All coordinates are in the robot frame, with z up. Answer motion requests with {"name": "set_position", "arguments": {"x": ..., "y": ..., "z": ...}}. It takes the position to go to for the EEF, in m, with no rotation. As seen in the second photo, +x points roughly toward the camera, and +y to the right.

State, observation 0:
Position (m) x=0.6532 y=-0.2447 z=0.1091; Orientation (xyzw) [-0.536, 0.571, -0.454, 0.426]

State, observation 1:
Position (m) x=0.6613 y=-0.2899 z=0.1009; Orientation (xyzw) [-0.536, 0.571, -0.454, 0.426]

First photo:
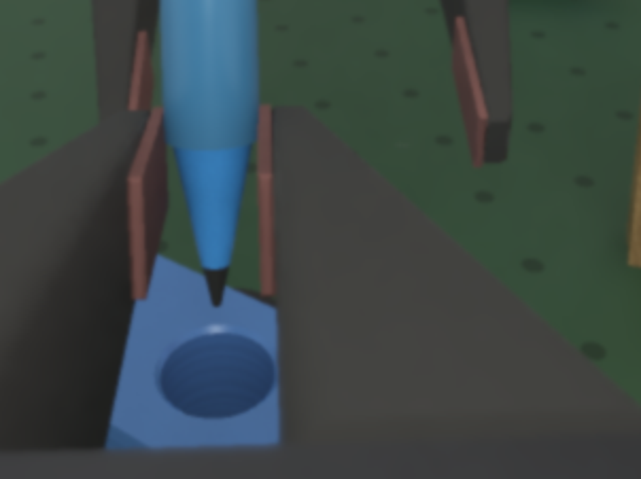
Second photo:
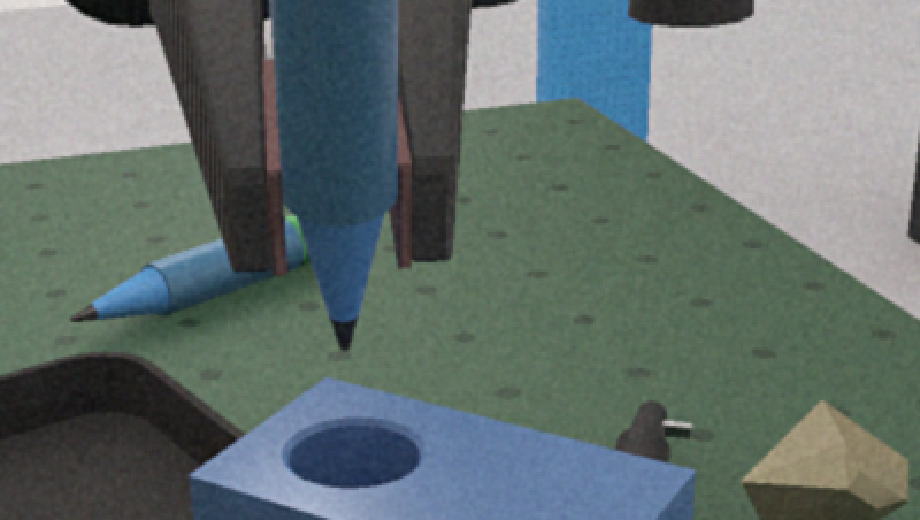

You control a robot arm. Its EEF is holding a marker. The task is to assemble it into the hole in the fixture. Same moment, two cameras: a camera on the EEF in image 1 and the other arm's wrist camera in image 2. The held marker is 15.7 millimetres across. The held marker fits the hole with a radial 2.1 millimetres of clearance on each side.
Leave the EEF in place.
{"name": "set_position", "arguments": {"x": 0.6613, "y": -0.2899, "z": 0.1009}}
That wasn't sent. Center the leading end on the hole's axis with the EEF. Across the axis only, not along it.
{"name": "set_position", "arguments": {"x": 0.6642, "y": -0.2895, "z": 0.1009}}
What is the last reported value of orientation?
[-0.536, 0.571, -0.454, 0.426]
